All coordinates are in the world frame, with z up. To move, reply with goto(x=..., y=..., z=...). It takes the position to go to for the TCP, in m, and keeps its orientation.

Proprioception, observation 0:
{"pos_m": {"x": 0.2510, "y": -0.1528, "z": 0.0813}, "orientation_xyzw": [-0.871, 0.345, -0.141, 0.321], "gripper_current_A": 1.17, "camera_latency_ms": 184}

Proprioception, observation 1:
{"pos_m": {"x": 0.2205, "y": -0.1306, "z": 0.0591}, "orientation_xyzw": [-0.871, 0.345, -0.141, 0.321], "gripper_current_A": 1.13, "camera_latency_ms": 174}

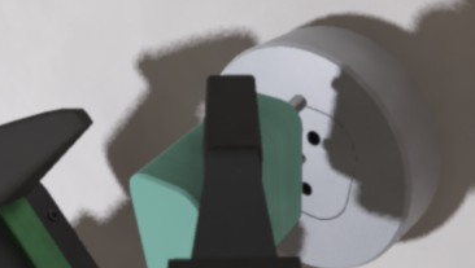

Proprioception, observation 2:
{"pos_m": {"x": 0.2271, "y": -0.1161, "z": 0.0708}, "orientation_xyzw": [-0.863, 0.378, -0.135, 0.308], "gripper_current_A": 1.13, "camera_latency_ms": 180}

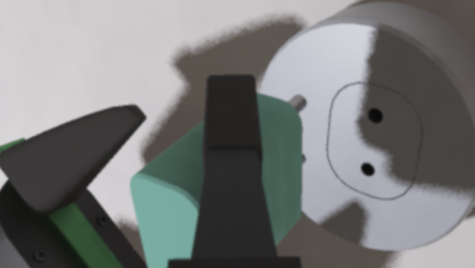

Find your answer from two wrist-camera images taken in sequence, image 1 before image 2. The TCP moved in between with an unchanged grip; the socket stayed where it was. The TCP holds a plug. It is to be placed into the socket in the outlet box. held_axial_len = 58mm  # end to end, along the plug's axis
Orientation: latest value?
[-0.863, 0.378, -0.135, 0.308]

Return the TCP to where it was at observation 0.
goto(x=0.2510, y=-0.1528, z=0.0813)

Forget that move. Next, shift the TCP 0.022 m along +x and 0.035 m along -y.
goto(x=0.2491, y=-0.1511, z=0.0708)
